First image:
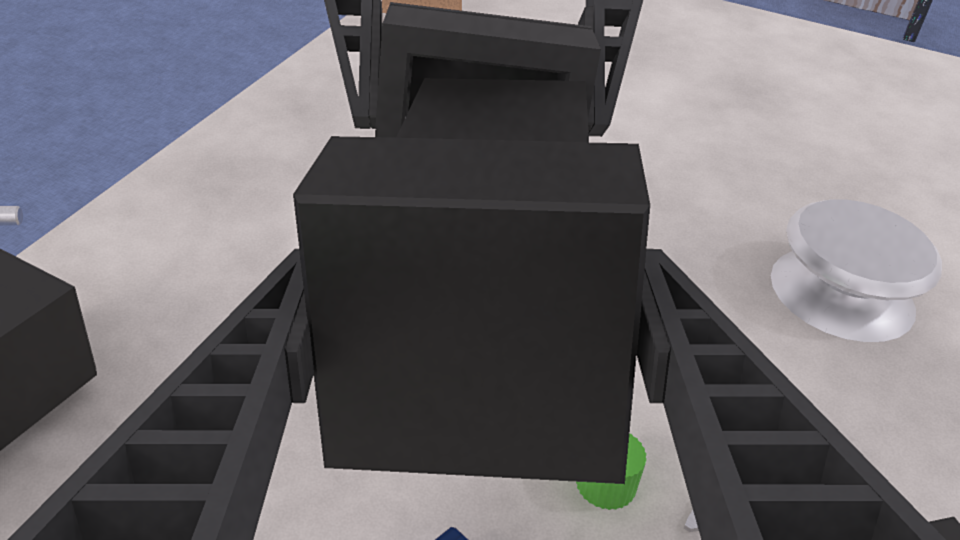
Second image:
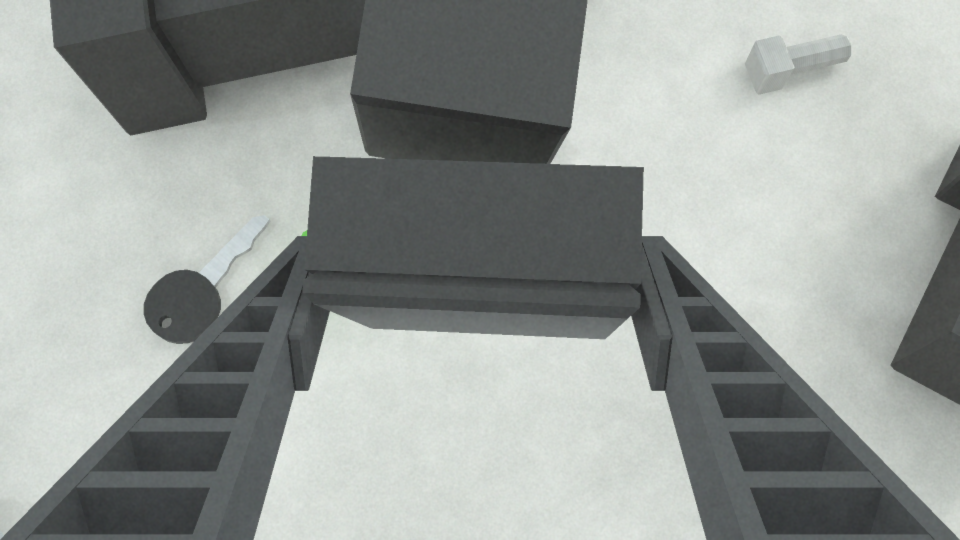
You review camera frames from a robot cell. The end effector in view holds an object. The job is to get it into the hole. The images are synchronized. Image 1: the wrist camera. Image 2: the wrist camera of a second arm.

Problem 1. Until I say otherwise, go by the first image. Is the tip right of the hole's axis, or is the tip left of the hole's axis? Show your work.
Tip at (504, 153), hole at (479, 139)
Gap along the axis ≈ 9.6 mm
Pushed straight in, it lands at (503, 139)
Its miss has a component of 24.0 px right
Scale that way ≈ 3.91 px/mm
Offset = 24.0 / 3.91 = 6.1 mm
Final answer: Right
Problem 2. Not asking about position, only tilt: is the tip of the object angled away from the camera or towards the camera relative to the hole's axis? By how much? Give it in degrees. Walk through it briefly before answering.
Tip at (504, 153)
50 mm back along its center line: (488, 245)
If it were straight, that would be at (510, 248)
The difference has a component of 3.1 px towards the camera
At about 4.47 px/mm, that's 3.1 / 4.47 = 0.7 mm
Its back end leans asin(0.7 / 50) = 1° that way, so its tip points away from the camera
Final answer: 1 degree away
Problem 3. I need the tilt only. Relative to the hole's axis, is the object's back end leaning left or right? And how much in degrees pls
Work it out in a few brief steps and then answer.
Tip at (504, 153)
50 mm back along its center line: (488, 245)
If it were straight, that would be at (510, 248)
The difference has a component of 21.8 px left
At about 5.04 px/mm, that's 21.8 / 5.04 = 4.3 mm
Its back end leans asin(4.3 / 50) = 5° that way, so its tip points right
Final answer: 5 degrees left
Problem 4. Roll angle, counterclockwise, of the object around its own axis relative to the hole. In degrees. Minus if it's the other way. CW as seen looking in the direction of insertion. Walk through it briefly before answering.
Across its tip, its midline runs from (432, 151) to (576, 155)
Matched to the hole, that would run from (433, 143) to (575, 164)
So it's rolled about 7° counterclockwise
Final answer: +7
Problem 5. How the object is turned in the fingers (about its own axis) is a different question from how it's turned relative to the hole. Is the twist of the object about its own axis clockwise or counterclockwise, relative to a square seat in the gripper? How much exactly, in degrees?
0 degrees
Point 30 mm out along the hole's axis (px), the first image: (479, 187)
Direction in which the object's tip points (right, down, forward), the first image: [0.09, -0.48, 0.88]
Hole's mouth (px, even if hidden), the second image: (485, 198)
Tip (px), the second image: (456, 146)
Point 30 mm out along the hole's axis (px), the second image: (493, 46)
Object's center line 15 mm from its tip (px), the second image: (467, 71)
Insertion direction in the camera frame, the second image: [-0.05, 0.99, -0.14]
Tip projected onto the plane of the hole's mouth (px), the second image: (453, 196)
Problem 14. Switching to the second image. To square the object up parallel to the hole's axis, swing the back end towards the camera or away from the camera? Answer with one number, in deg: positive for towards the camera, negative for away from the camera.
0
